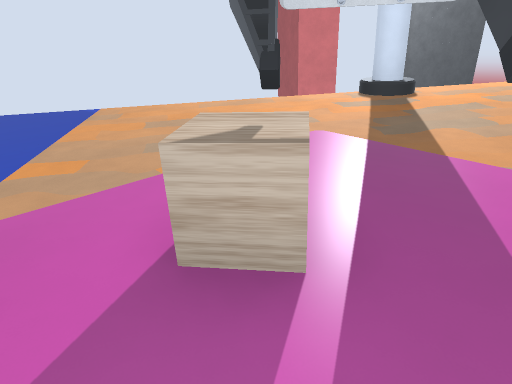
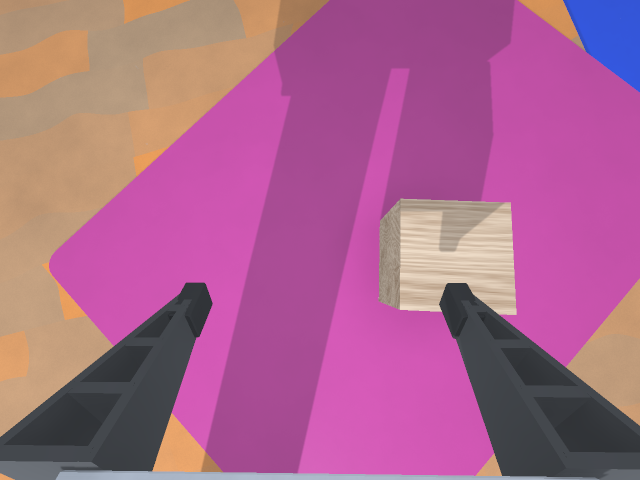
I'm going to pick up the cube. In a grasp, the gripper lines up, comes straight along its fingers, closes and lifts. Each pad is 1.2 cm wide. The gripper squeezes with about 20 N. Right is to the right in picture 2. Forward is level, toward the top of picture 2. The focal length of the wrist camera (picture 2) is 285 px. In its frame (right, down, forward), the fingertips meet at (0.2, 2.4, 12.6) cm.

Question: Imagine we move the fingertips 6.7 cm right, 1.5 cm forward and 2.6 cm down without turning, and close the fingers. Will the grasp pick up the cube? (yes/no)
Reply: yes

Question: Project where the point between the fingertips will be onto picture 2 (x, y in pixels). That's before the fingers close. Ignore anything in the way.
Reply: (450, 263)
